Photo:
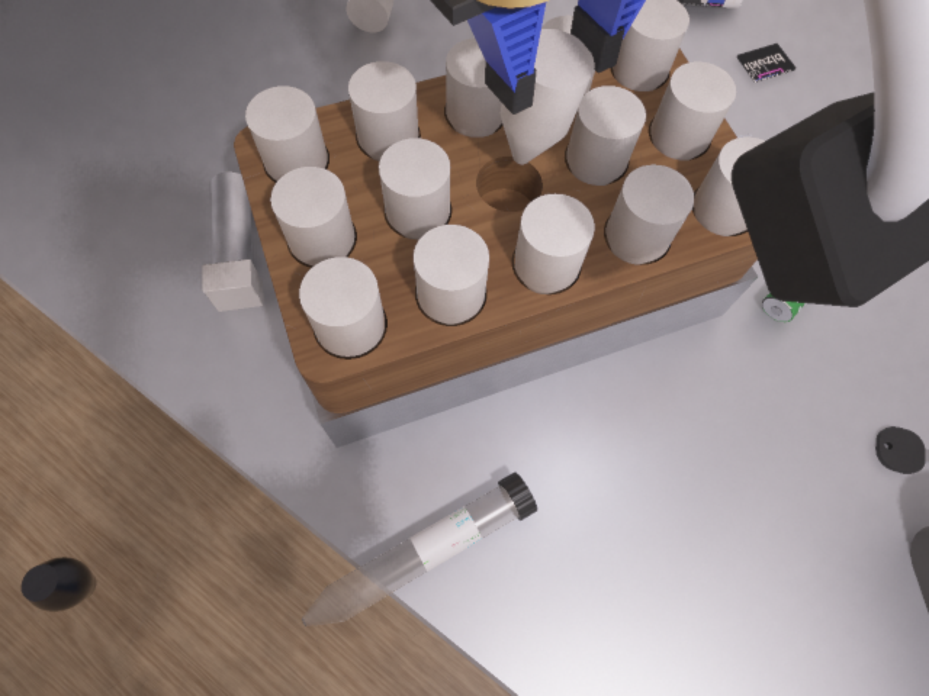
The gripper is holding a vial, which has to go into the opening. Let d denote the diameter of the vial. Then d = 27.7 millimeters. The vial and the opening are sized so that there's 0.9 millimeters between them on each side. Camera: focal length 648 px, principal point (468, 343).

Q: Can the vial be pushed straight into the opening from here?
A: Not yet. Swing the vial's upper end 7 degrees to the left, pivoting on its tip. Move the vial 3.2 mm to the left and 2.5 mm nearer to the camera. Then slide it straight in.
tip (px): (521, 157)
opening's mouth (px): (509, 183)
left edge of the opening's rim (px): (476, 178)
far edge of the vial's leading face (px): (522, 151)
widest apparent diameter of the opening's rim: 67 px
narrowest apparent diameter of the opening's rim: 55 px
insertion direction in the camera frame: [-0.03, 0.38, 0.92]
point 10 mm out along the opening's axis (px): (511, 169)
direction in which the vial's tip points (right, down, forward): [-0.15, 0.38, 0.91]
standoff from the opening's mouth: 15.4 mm
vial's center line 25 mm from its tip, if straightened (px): (527, 115)
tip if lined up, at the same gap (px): (512, 161)
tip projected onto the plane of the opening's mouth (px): (517, 180)
